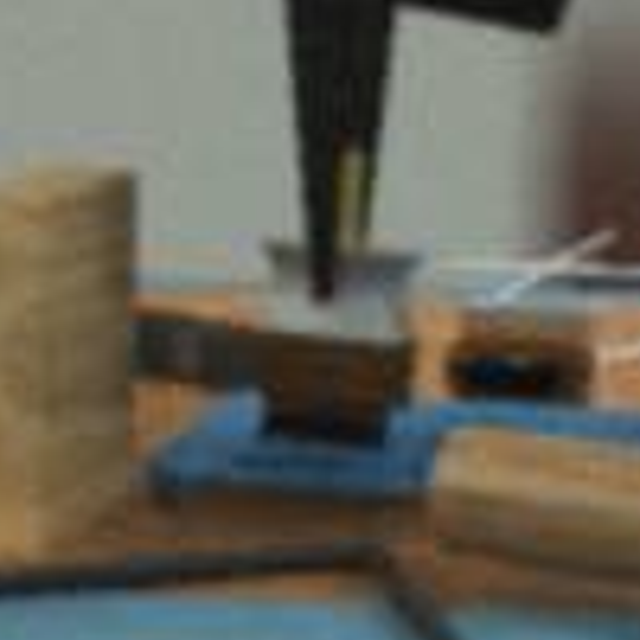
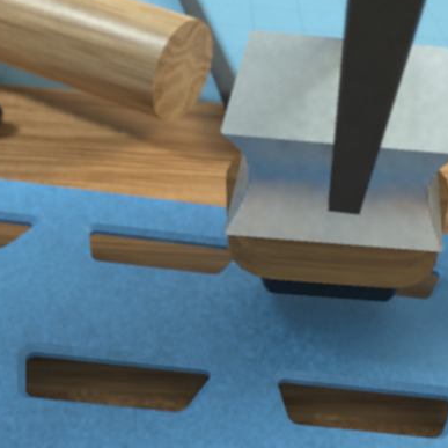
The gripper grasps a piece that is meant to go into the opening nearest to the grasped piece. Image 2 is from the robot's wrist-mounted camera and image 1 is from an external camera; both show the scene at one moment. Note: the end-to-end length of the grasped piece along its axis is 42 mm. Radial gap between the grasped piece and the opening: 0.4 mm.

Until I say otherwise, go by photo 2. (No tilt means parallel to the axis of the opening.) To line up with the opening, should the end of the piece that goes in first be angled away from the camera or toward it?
toward

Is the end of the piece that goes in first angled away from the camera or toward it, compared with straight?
away

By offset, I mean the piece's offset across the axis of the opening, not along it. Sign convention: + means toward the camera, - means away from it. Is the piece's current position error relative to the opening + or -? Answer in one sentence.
The error is +.
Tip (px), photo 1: (325, 442)
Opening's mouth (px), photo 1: (283, 463)
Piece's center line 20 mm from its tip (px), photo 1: (334, 348)
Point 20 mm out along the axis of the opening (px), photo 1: (285, 369)
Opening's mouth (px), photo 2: (368, 273)
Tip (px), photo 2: (329, 281)
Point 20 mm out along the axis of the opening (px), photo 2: (385, 187)
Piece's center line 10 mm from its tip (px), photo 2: (333, 241)
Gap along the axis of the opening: 3.5 mm
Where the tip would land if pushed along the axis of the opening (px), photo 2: (327, 296)
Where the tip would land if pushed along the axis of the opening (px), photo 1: (324, 458)

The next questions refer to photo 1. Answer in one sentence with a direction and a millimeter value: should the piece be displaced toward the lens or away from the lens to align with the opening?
It should be displaced 5.7 mm toward the lens.

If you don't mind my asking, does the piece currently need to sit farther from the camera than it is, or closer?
closer
